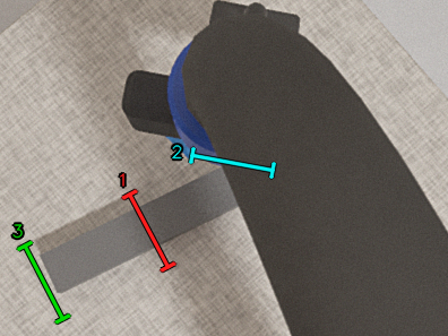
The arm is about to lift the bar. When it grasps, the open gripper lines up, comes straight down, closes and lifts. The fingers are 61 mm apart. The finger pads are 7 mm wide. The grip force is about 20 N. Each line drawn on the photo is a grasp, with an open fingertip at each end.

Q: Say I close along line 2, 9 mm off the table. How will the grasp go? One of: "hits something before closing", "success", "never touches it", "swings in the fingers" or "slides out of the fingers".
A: slides out of the fingers
